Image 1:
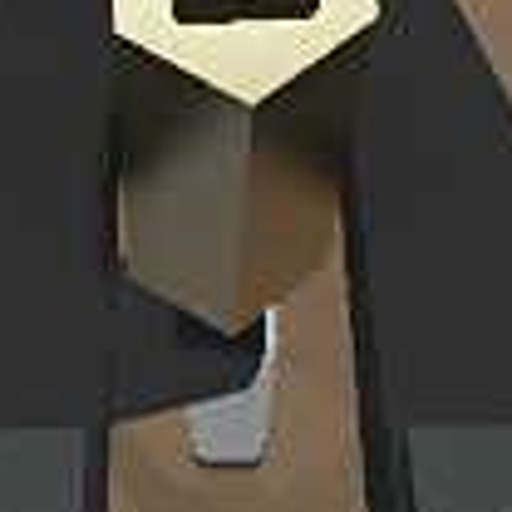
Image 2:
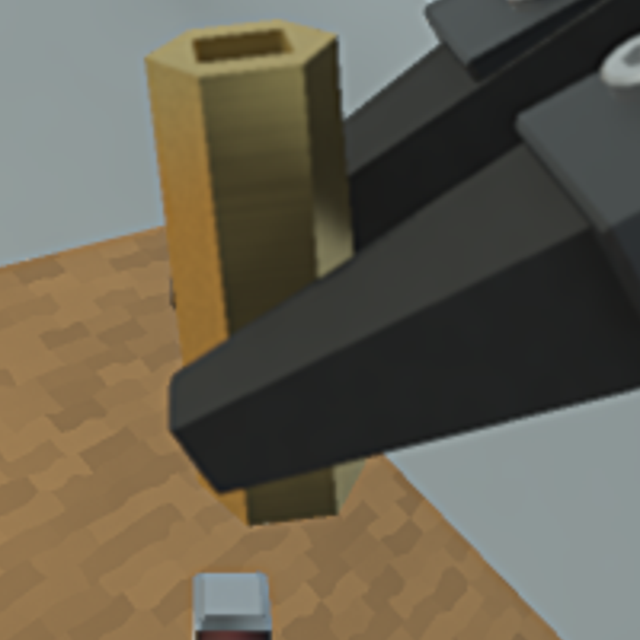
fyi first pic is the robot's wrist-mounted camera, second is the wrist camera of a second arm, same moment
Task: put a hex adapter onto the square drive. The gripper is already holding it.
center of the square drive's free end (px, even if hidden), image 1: [225, 178]
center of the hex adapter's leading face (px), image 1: [224, 206]
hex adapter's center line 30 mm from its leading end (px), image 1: [237, 1]
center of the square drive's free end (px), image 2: [232, 593]
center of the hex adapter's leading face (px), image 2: [282, 474]
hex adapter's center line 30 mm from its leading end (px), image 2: [249, 126]
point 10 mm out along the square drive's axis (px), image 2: [233, 496]
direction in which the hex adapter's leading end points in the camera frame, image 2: [0.11, 0.94, 0.32]
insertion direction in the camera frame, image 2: [0.00, 0.94, 0.35]
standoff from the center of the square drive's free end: 12.2 mm
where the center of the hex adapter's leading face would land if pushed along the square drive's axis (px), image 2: [278, 593]
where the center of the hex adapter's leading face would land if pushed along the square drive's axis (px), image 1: [224, 246]
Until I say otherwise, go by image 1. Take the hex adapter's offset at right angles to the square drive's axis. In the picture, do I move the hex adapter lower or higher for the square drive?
Move it higher in the picture.
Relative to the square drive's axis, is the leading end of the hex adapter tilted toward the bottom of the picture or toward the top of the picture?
down
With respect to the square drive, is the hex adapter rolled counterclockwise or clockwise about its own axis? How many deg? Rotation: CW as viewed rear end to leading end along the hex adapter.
counterclockwise, 3°
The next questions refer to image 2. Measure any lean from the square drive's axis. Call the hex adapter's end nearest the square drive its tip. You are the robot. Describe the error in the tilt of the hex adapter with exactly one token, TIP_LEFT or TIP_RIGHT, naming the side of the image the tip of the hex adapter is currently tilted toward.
TIP_RIGHT
